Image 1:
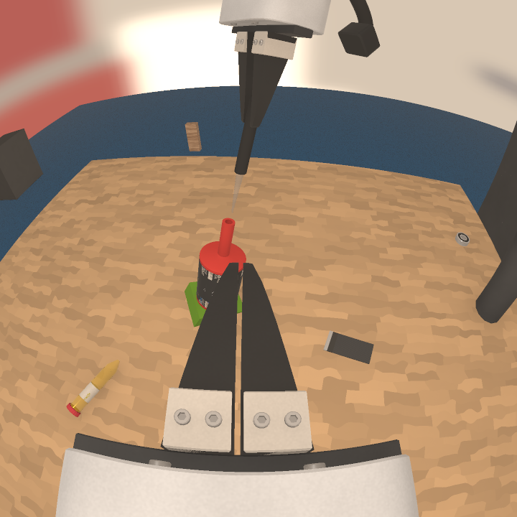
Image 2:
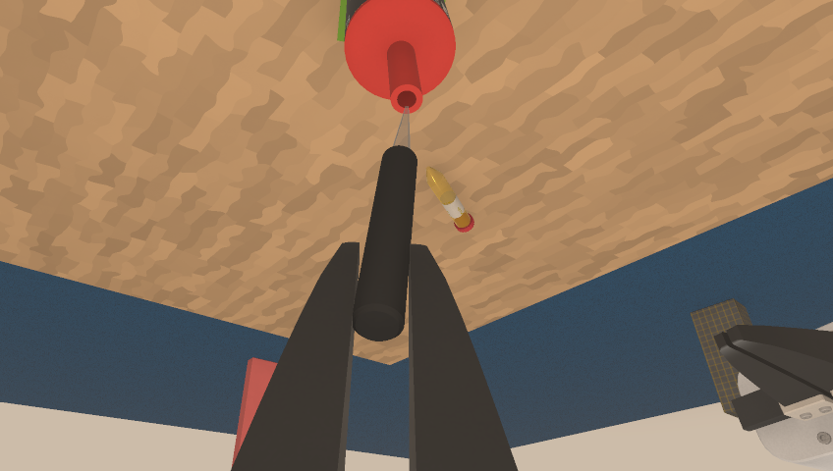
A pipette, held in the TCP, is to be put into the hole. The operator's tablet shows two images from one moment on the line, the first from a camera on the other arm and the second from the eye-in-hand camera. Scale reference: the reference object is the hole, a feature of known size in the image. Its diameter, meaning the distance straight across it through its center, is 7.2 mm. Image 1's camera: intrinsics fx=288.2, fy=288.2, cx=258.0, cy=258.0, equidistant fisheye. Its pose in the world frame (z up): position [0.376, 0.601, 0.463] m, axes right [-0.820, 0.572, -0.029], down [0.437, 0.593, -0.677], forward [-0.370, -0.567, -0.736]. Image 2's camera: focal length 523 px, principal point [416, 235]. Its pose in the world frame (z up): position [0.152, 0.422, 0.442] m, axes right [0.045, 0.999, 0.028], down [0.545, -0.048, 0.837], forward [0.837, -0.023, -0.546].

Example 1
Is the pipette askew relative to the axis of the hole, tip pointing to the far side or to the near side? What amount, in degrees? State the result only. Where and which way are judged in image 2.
6° to the far side
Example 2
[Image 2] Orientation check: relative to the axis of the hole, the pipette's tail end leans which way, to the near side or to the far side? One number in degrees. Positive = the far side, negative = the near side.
-6
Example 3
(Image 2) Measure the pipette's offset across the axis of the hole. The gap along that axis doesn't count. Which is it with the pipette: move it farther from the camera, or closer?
Move it farther from the camera, 2 mm.
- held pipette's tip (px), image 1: [232, 212]
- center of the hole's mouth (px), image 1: [228, 221]
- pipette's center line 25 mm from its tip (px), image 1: [237, 187]
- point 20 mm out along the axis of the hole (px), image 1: [232, 203]
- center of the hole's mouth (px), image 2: [406, 99]
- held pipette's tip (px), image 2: [406, 107]
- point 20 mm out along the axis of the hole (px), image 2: [410, 128]
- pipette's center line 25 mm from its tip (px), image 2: [402, 139]
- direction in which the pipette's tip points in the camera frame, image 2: [0.04, -0.61, 0.79]
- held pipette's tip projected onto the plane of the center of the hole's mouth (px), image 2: [405, 94]
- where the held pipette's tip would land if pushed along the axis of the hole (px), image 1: [230, 221]
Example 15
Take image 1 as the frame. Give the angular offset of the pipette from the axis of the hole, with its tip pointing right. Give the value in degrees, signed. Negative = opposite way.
-1
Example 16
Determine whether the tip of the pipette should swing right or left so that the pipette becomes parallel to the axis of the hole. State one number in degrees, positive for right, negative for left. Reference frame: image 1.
1
